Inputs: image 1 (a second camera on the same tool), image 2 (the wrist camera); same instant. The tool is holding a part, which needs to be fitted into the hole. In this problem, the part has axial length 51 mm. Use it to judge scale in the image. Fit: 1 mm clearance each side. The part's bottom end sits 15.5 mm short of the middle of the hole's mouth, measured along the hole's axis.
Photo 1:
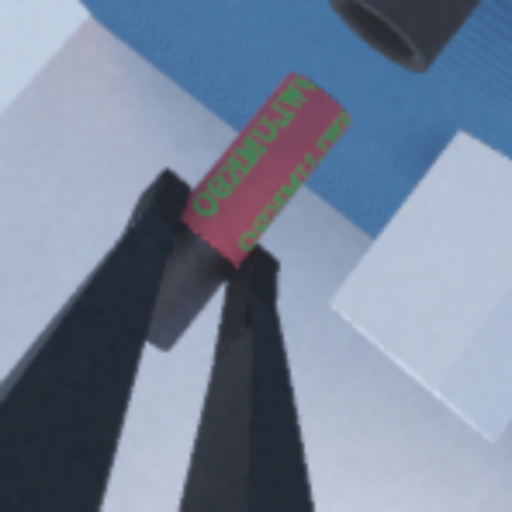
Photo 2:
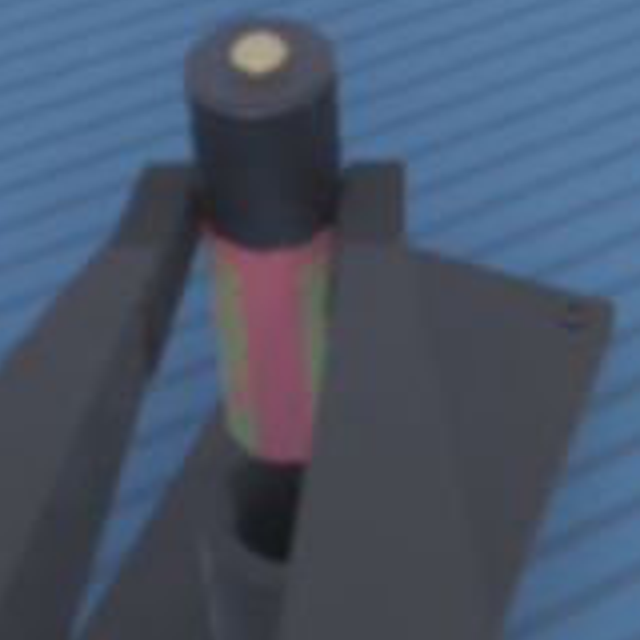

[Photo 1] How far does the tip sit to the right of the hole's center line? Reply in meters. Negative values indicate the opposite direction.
-0.0003
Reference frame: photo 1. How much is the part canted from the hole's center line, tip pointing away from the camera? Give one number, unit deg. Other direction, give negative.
0.0
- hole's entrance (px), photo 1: [376, 32]
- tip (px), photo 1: [321, 96]
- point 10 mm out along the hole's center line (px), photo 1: [342, 74]
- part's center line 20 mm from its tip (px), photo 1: [250, 184]
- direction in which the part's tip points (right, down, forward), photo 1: [0.62, -0.75, 0.21]
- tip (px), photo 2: [291, 407]
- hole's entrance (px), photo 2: [296, 495]
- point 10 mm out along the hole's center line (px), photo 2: [291, 440]
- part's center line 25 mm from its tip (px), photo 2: [276, 248]
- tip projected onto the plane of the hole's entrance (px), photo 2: [299, 494]
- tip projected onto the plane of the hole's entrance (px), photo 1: [374, 31]
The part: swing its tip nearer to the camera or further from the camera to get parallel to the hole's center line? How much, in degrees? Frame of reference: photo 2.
0.0°
